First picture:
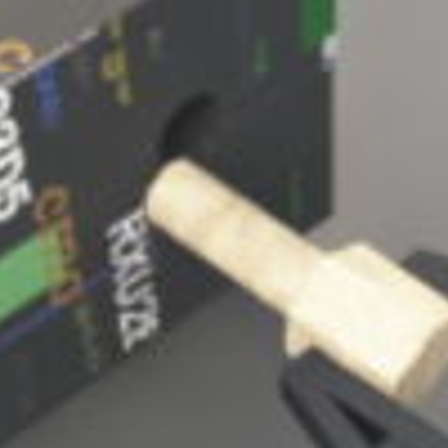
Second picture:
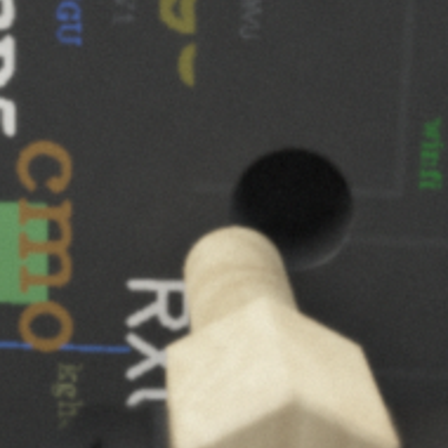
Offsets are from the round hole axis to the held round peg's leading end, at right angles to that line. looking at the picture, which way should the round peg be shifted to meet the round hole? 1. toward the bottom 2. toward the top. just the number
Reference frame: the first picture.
2
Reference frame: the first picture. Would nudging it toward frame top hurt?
No
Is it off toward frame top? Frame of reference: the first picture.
No
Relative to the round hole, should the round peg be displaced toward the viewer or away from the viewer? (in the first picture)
Toward the viewer
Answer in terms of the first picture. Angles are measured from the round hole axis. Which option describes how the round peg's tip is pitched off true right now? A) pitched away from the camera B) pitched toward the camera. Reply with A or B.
B
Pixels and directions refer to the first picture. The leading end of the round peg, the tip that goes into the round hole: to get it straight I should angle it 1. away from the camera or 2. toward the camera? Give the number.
1
